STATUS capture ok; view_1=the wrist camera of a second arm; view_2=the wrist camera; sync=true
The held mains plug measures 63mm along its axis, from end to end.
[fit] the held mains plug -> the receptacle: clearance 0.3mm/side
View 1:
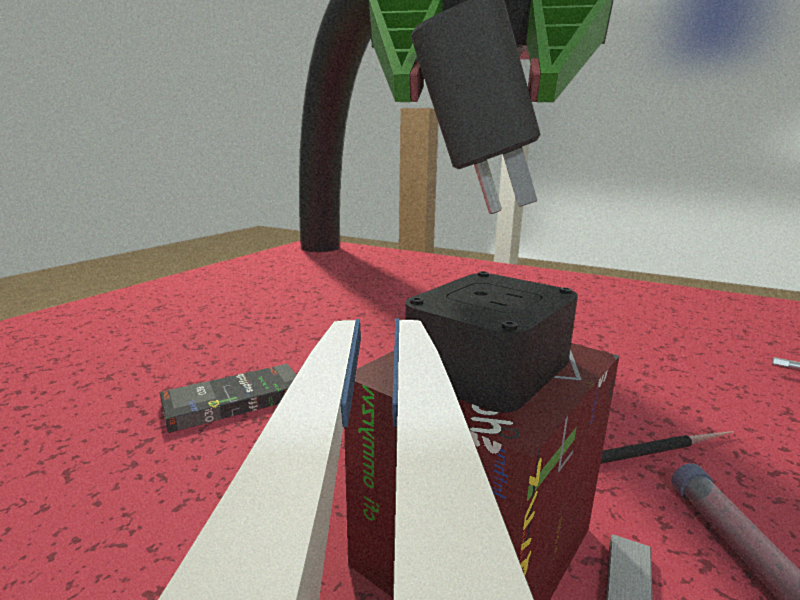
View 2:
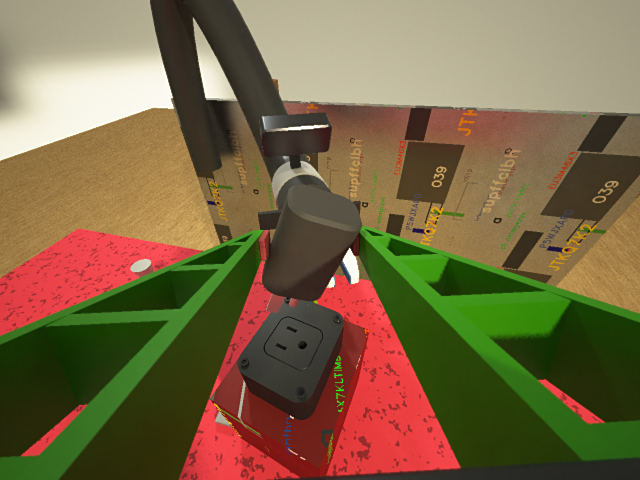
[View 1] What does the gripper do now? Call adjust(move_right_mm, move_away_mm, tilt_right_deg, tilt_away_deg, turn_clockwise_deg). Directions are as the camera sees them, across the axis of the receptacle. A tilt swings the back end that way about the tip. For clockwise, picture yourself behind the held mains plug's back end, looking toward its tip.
adjust(-3.7, 3.0, 21, 1, 28)
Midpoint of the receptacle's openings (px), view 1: (494, 296)
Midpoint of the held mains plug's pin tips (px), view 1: (512, 206)
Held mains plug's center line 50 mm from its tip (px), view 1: (468, 59)
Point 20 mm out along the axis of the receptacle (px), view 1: (498, 244)
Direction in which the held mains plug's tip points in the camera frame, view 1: [0.34, 0.91, 0.24]
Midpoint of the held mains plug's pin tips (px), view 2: (282, 302)
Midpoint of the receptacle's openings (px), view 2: (293, 341)
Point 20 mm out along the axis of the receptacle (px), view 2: (291, 322)
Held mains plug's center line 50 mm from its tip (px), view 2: (314, 230)
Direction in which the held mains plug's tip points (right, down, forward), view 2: [-0.34, 0.72, 0.60]
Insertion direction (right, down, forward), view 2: [0.02, 0.75, 0.66]
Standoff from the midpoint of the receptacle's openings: 34.4 mm
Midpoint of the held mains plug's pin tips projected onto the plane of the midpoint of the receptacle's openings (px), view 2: (288, 336)
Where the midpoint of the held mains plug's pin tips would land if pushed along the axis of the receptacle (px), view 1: (503, 299)
